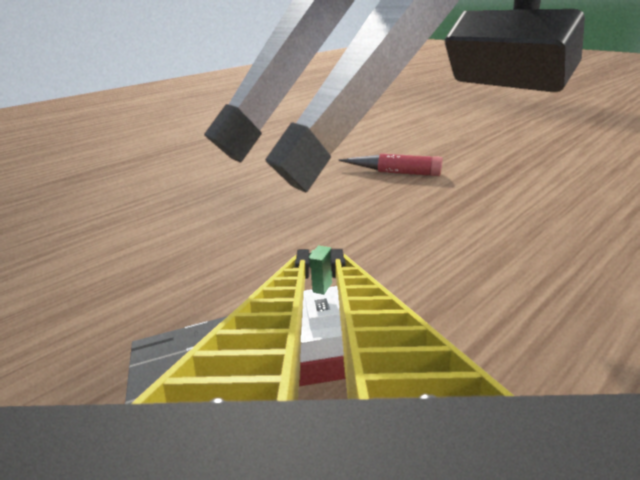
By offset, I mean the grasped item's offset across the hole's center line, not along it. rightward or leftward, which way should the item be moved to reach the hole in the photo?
leftward
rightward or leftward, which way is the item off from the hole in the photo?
rightward
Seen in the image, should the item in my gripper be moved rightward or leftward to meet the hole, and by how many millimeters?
Leftward, 1 mm
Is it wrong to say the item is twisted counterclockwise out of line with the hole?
Yes
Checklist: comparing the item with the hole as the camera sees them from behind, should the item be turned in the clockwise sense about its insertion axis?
No
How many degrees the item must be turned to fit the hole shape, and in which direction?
31° counterclockwise
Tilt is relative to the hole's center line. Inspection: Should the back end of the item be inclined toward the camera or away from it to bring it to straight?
The back end should be inclined 5° away from the camera.
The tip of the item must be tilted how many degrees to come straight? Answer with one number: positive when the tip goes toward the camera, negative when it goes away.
+5°
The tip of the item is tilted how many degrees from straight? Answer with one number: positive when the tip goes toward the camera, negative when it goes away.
-5°
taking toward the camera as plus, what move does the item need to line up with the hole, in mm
+4 mm
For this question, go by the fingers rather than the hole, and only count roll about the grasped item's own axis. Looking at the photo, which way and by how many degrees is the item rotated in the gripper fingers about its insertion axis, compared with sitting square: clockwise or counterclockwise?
clockwise, 23°
